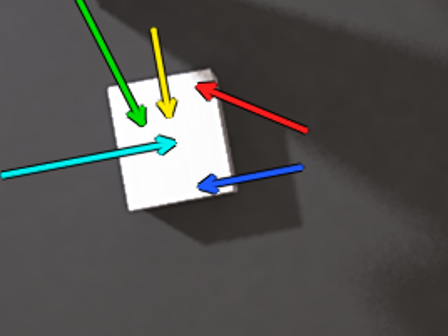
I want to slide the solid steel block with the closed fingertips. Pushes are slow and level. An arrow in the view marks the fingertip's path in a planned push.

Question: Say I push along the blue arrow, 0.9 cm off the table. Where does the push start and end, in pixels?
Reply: From [300, 167] to [201, 186]

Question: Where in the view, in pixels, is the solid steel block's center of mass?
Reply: [175, 141]

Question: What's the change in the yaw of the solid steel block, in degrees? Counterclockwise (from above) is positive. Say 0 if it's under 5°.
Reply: -28
